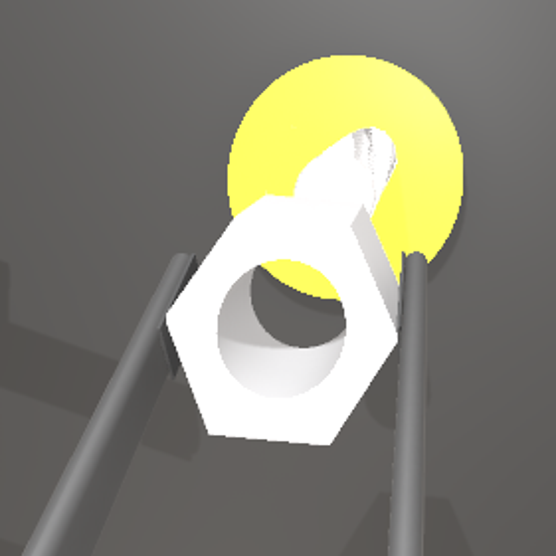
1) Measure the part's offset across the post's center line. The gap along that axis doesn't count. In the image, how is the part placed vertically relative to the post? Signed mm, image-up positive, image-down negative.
-13.3 mm
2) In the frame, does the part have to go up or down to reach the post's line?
It has to go up in the frame.
